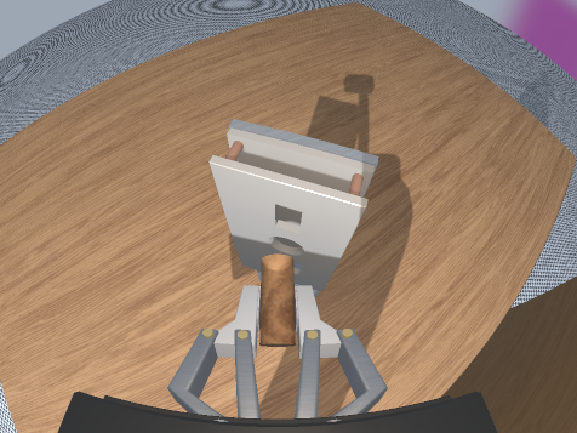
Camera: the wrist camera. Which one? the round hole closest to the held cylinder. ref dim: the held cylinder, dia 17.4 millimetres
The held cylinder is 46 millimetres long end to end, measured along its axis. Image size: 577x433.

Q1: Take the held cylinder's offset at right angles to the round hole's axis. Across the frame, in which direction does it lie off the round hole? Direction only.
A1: left

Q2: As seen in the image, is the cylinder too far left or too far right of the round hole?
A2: Too far left

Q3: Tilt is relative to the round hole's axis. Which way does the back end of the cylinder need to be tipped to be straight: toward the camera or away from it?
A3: The back end needs to be tipped away from the camera.

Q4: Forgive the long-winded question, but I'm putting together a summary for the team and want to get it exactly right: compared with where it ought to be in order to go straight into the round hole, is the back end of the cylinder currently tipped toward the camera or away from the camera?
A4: Toward

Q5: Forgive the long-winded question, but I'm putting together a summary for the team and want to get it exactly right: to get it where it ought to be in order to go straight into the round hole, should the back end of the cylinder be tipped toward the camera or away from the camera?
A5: Away

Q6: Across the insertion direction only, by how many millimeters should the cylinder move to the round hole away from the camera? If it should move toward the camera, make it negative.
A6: +4.5 mm

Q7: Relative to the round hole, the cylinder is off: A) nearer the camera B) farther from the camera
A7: A

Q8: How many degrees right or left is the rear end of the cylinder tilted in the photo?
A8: 19.5° right.

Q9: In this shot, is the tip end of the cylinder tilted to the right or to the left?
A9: It's tilted to the left.

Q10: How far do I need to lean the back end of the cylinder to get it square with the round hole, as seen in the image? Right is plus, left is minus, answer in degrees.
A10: -19.5°
